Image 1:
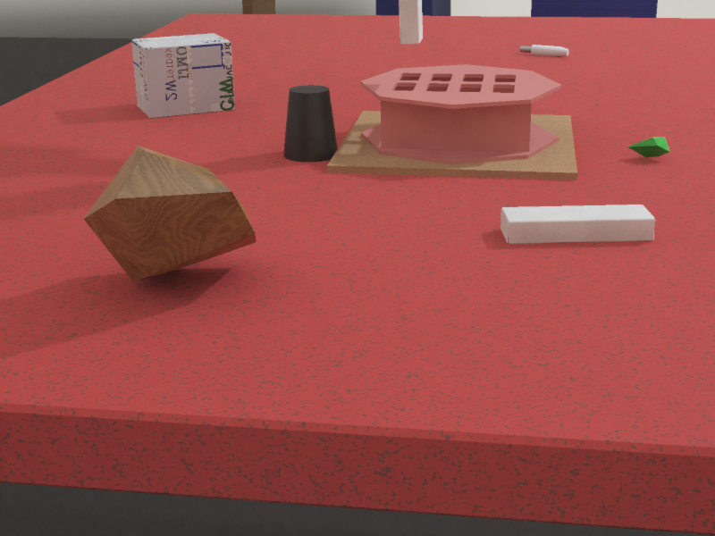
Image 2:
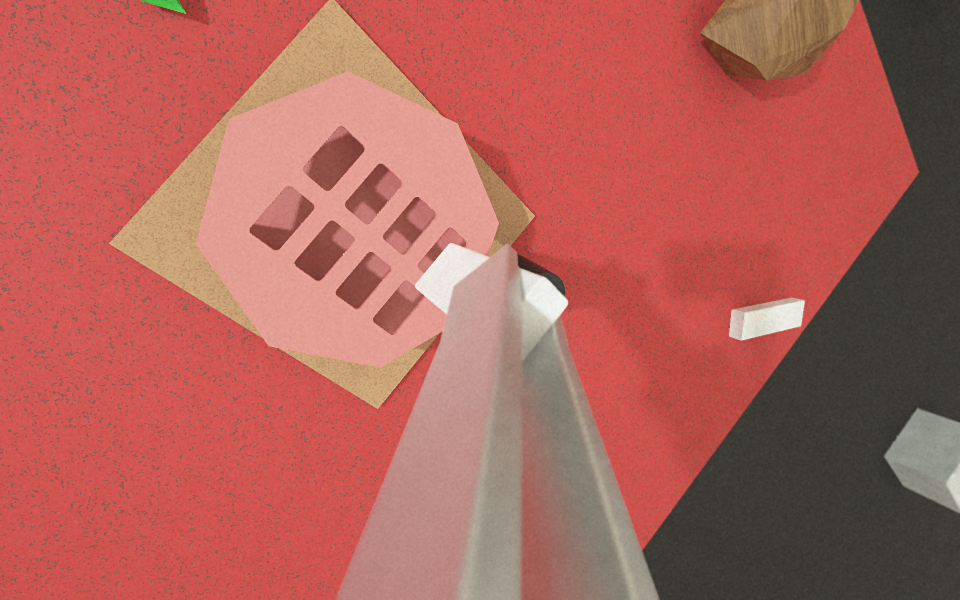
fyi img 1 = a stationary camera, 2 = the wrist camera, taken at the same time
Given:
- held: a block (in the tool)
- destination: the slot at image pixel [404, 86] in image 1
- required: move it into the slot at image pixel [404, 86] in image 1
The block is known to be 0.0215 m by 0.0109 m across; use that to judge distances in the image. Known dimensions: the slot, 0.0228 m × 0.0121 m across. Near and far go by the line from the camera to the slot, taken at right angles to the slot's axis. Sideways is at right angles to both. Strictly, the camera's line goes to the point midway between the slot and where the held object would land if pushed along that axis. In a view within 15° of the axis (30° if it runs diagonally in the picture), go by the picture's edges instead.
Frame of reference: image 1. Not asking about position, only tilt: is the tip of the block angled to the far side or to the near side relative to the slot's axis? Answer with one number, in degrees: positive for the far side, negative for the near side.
-1
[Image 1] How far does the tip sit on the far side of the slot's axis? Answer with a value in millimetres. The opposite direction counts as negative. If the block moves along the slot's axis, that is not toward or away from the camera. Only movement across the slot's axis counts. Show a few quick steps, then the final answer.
Image 1: tip at [411, 41], slot at [404, 86]
Image 2: tip at [442, 272], slot at [443, 255]
Let g be the gap along the axis, d the offset away from image 1's camera, and s the offset to the right in image 1
s ≈ 4.1 mm
In image 1 it looks 25.6 mm out along the axis: 0.98 g + 0.2 d = 25.6
In image 2 it looks 6.2 mm across the axis (down is positive): 0.98 d - 0.21 s = 6.2
Solving: g = 24.7 mm, d = 7.2 mm
Final answer: 7.2
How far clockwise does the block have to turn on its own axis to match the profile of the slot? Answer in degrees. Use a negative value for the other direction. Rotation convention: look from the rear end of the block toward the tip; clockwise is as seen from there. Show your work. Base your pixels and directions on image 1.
Across its tip, its midline runs from [402, 41] to [421, 40]
Matched to the slot, that would run from [402, 41] to [421, 40]
So it's rolled about 0°
Final answer: 0
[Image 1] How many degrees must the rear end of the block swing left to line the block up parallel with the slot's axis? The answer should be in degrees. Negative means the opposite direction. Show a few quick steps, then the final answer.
Tip at [411, 41]
20 mm back along its center line: [410, 5]
If it were straight, that would be at [412, 5]
The difference has a component of 1.6 px left
At about 1.77 px/mm, that's 1.6 / 1.77 = 0.9 mm
Its rear end leans asin(0.9 / 20) = 3° that way, so its tip points right
Final answer: -3
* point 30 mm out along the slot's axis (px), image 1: [404, 33]
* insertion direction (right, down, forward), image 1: [0.01, 0.93, 0.36]
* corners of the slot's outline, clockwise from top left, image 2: [449, 225], [469, 244], [436, 283], [415, 266]
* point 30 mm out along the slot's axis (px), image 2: [466, 264]
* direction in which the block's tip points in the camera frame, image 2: [-0.39, -0.24, 0.89]
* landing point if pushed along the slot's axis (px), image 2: [426, 263]
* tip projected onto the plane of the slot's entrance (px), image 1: [411, 84]
